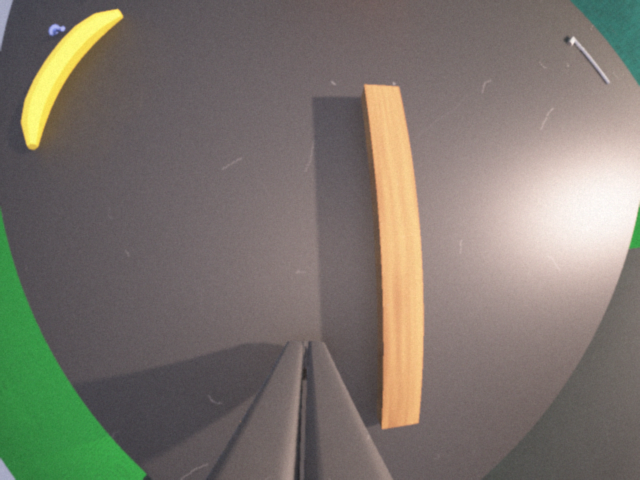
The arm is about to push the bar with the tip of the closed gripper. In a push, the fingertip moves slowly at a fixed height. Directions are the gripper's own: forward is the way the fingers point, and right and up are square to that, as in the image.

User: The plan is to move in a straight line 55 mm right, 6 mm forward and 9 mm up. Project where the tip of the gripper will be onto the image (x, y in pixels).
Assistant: (424, 320)

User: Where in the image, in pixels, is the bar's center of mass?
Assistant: (397, 252)

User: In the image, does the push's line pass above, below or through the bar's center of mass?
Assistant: Below it

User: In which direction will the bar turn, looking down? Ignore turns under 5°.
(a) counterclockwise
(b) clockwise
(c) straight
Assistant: a

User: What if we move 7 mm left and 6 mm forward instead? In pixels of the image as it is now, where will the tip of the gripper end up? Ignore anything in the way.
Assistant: (290, 335)

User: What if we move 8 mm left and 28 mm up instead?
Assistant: (284, 302)

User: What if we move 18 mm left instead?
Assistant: (266, 345)
